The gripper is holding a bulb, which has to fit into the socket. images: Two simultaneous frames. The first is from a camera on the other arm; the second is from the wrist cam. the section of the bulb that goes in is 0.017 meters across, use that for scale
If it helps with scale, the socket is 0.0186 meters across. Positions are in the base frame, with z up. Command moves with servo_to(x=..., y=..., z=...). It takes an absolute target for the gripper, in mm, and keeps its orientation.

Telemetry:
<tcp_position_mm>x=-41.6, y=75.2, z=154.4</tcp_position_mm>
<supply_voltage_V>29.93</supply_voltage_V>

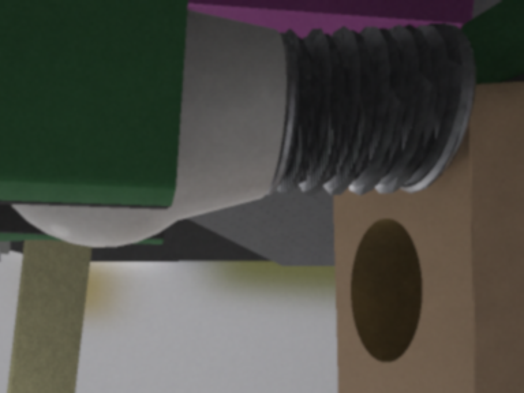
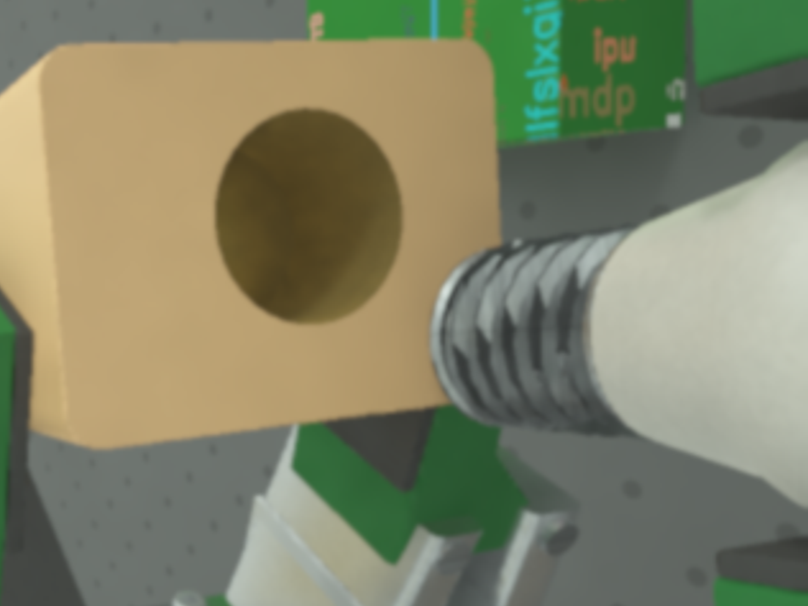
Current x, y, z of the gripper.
x=-41.6, y=75.2, z=154.4
